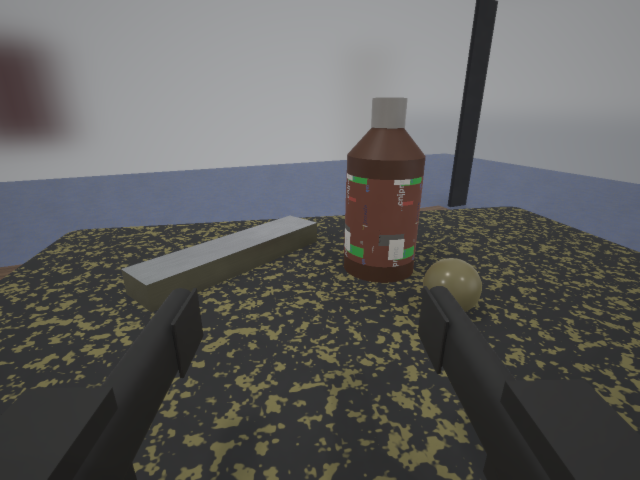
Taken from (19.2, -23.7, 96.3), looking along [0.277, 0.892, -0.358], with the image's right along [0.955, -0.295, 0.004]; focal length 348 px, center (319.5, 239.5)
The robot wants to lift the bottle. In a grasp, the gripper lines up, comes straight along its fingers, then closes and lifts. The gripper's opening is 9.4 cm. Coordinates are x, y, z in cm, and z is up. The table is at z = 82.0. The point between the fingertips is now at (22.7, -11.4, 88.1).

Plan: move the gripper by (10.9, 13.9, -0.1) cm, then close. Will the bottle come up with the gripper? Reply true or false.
true

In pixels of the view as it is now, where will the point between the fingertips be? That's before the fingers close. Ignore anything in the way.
(388, 208)

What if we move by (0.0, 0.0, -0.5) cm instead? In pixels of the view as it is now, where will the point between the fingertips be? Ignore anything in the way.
(311, 320)

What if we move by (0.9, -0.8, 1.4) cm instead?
(337, 288)
